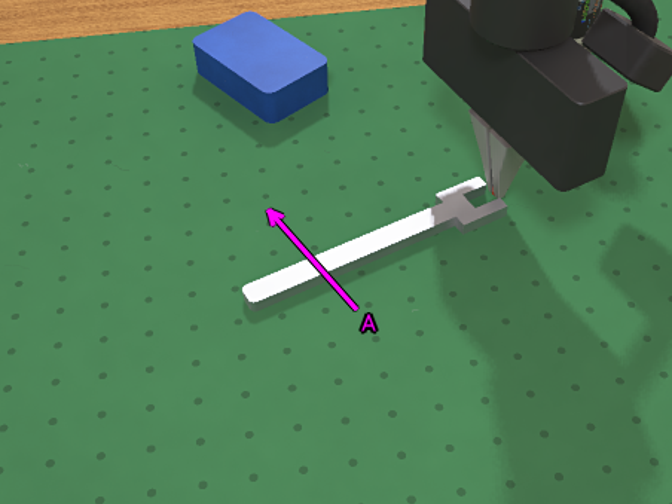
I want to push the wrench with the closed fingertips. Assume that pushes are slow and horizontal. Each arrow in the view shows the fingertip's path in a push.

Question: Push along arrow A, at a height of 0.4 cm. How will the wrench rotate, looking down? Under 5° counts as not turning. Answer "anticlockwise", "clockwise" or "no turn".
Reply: clockwise
